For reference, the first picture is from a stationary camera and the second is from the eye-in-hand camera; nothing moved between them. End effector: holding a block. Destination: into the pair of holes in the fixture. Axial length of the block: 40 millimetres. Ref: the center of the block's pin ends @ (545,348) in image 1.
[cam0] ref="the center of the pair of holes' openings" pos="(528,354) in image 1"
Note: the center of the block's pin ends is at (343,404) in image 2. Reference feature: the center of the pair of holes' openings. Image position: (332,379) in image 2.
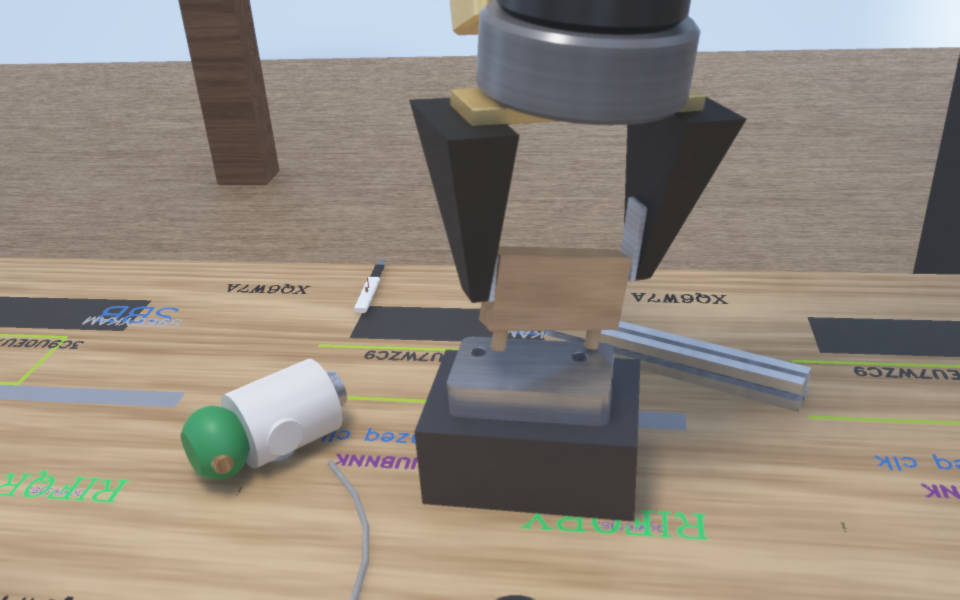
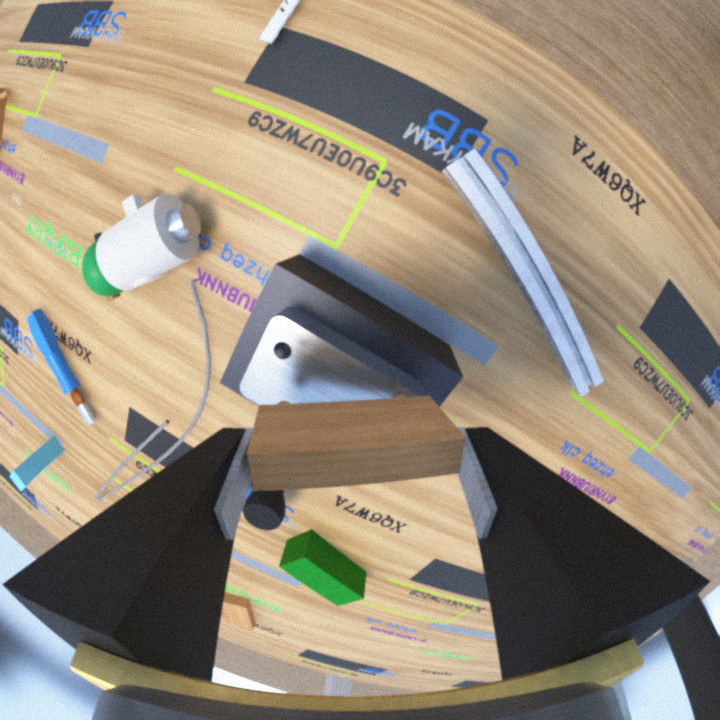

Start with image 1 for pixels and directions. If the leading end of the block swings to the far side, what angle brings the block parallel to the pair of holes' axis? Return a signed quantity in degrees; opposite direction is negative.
10.9
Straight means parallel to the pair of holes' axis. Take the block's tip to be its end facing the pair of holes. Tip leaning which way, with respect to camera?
Toward the camera.
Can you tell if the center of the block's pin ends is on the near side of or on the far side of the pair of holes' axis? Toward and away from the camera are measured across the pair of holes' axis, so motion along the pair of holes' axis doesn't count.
Near side
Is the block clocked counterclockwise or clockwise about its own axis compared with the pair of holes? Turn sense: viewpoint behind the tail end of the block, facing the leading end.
Counterclockwise
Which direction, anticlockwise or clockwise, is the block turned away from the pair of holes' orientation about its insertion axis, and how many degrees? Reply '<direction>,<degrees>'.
anticlockwise,30.4
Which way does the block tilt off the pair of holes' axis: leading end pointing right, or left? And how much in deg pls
Left, 10.3 degrees
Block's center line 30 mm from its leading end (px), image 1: (557,276)
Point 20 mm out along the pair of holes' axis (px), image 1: (527,311)
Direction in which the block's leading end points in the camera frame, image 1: [-0.14, 0.94, 0.32]
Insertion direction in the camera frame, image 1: [0.05, 0.87, 0.49]
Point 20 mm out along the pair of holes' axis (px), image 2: (322,407)
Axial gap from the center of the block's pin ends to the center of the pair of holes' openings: 5.6 mm
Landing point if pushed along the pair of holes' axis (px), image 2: (345,397)
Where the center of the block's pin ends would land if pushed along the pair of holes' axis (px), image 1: (545,360)
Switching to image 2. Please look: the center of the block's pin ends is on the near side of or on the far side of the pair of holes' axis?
Far side
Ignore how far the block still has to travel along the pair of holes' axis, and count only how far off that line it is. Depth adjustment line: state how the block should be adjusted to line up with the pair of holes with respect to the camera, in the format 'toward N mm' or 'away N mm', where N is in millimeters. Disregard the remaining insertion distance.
toward 5.3 mm
